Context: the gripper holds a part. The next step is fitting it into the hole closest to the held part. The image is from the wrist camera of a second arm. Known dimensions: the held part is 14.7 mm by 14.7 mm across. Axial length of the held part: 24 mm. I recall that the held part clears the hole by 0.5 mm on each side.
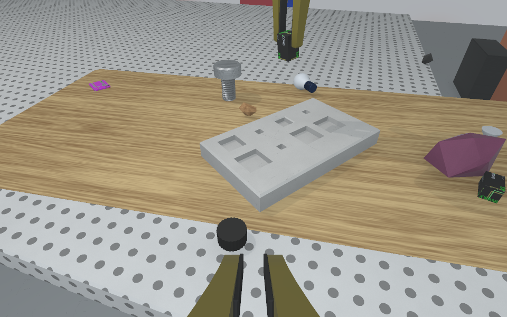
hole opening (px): [283, 121]
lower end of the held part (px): [288, 58]
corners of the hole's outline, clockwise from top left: [274, 120], [284, 116], [293, 121], [283, 126]
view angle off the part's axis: 70°
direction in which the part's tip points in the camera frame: [0.10, 0.78, 0.62]
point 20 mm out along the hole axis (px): [285, 105]
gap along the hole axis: 73.0 mm
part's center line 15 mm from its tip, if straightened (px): [289, 42]
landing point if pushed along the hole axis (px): [284, 121]

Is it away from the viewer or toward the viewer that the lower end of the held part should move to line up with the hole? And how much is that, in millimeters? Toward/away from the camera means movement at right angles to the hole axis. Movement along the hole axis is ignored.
Can't tell exactly from this view: probably between 8.0 mm toward and 3.0 mm away. A closer look or another angle would help.

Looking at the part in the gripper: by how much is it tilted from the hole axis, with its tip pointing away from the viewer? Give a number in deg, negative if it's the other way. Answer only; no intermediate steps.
1

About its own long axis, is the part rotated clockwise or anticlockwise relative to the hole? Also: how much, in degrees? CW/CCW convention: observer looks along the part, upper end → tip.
Can't tell exactly from this view: somewhere between 22° clockwise and 10° anticlockwise. I'd look again from closer, or from another side.

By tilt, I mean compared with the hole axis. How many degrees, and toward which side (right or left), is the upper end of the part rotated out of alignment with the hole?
6° to the left

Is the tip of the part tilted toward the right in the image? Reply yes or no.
yes
